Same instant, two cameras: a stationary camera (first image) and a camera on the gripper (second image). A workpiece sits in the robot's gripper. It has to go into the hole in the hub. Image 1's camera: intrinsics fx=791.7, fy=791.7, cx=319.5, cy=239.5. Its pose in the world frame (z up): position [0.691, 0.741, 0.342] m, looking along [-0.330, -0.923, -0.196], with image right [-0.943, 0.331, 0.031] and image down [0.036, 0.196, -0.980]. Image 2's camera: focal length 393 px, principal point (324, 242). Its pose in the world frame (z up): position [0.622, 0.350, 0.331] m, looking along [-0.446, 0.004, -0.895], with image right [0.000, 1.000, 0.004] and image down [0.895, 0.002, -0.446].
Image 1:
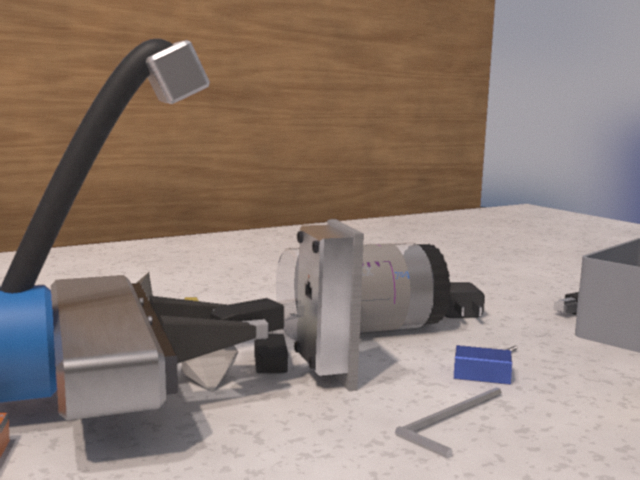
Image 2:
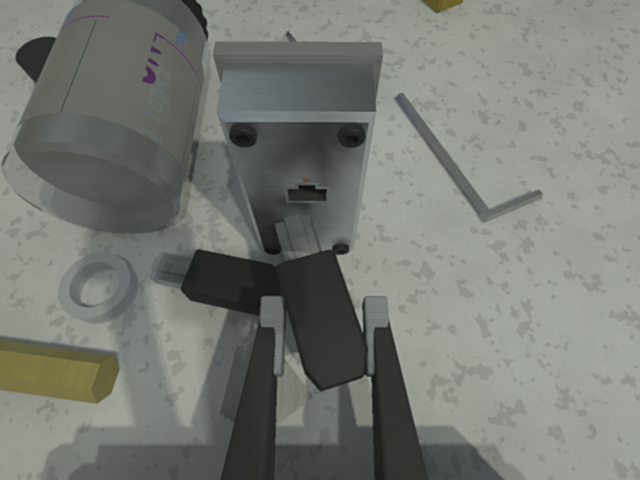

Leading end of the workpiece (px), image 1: (298, 308)
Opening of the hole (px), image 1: (308, 291)
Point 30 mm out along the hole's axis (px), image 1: (255, 294)
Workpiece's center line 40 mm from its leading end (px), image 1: (235, 320)
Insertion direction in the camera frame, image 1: [0.94, -0.04, 0.33]
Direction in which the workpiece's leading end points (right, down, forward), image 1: [0.81, -0.11, 0.58]
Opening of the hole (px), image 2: (307, 195)
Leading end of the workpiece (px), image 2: (293, 223)
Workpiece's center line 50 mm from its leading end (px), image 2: (340, 377)
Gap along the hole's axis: 3.9 mm
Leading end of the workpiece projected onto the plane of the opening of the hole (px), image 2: (293, 213)
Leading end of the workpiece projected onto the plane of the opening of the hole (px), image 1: (305, 308)

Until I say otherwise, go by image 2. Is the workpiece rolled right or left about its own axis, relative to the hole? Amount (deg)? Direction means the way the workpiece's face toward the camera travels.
0°

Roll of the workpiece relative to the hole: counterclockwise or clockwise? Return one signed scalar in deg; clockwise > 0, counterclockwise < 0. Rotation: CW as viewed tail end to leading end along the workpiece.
0

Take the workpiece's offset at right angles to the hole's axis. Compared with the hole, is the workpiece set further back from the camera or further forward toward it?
Further back

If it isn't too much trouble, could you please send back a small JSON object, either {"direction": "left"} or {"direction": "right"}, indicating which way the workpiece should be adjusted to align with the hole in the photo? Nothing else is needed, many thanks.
{"direction": "right"}

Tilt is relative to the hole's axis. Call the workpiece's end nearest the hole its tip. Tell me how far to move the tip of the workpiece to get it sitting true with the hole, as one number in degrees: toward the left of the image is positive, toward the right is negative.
-17°

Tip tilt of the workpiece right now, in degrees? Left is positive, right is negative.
+17°
